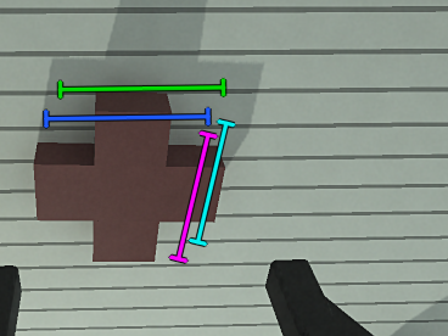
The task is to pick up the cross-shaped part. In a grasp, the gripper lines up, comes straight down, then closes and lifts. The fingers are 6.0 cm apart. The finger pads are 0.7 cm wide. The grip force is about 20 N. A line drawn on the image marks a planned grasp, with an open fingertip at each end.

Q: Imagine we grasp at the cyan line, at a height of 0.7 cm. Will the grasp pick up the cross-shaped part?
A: Yes
